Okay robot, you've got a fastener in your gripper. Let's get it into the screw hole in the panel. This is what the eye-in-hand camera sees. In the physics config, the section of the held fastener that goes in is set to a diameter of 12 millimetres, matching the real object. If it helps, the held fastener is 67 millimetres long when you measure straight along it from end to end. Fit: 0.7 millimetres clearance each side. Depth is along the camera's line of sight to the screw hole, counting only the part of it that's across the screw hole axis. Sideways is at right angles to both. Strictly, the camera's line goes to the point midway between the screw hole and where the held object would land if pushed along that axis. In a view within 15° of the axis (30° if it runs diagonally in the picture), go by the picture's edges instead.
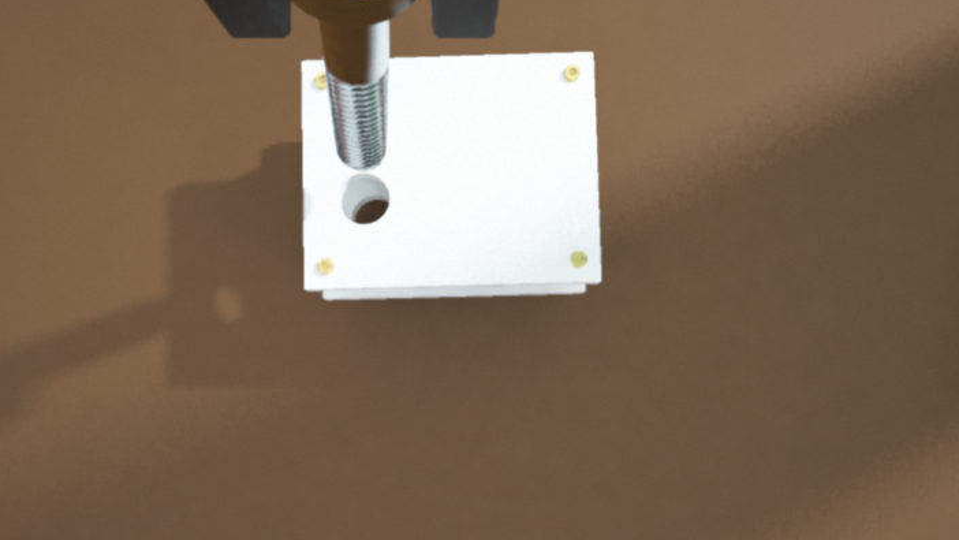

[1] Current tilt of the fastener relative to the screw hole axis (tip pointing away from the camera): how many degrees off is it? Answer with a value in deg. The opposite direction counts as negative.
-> -5
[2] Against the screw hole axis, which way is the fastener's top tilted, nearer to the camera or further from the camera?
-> Further
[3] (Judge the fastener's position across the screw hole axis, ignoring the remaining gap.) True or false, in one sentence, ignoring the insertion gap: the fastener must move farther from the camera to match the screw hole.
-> False, it must not move farther from the camera.
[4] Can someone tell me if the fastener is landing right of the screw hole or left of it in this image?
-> It's landing right of it.
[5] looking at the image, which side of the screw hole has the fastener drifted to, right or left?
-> right
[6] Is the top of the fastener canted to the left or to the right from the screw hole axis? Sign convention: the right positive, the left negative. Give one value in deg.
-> +10
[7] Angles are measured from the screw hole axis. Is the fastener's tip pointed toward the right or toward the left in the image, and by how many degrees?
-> Toward the left, 10°
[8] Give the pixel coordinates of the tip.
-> (361, 149)
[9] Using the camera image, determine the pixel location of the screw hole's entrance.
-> (364, 198)
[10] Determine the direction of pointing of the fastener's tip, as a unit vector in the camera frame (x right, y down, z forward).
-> [-0.10, 0.22, 0.97]
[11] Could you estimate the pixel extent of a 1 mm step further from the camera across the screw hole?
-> 3.9
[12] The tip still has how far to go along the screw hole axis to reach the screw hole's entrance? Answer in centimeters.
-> 1.7 cm
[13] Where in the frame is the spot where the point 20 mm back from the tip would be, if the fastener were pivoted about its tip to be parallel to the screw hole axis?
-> (346, 117)
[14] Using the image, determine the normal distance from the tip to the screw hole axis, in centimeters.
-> 0.8
